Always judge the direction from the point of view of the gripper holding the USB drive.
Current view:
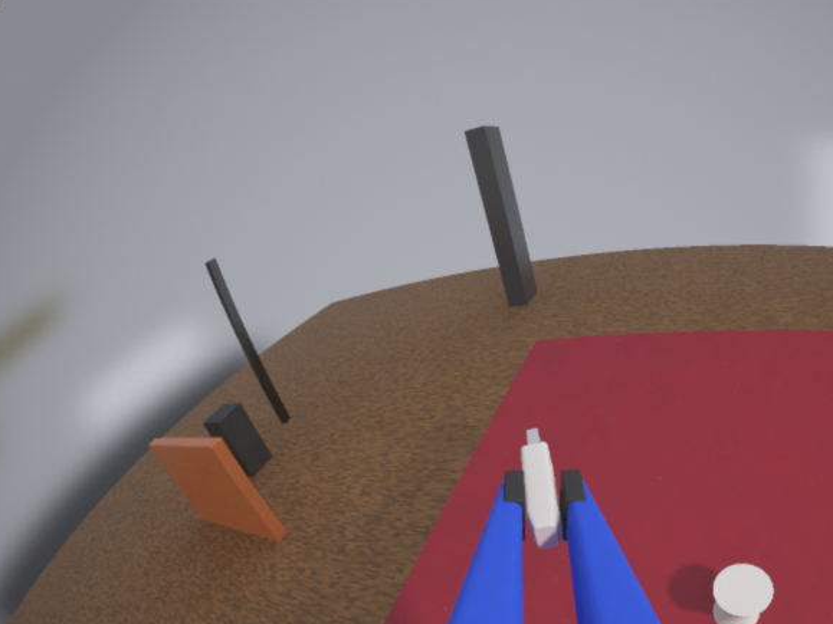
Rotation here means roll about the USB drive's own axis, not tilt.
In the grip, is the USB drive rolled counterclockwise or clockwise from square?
counterclockwise

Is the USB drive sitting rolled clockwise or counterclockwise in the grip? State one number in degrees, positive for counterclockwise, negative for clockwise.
+12.2
